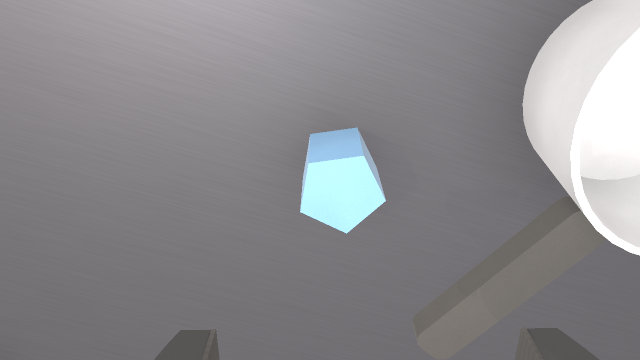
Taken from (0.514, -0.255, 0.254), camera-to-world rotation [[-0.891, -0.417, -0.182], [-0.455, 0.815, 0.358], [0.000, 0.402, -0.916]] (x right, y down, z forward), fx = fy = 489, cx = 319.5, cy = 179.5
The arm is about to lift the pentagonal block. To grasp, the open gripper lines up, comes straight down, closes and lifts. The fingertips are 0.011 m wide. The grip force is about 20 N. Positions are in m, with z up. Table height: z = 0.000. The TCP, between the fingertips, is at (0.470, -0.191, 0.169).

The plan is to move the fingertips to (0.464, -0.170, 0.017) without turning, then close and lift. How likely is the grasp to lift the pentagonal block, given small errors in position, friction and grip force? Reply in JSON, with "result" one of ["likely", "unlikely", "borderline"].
{"result": "likely"}

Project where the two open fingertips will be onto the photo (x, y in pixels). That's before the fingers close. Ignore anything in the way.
(269, 171) and (394, 170)

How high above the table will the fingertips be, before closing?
0.017 m

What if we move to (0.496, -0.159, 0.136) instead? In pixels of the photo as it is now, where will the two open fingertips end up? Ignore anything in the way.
(117, 312) and (339, 310)
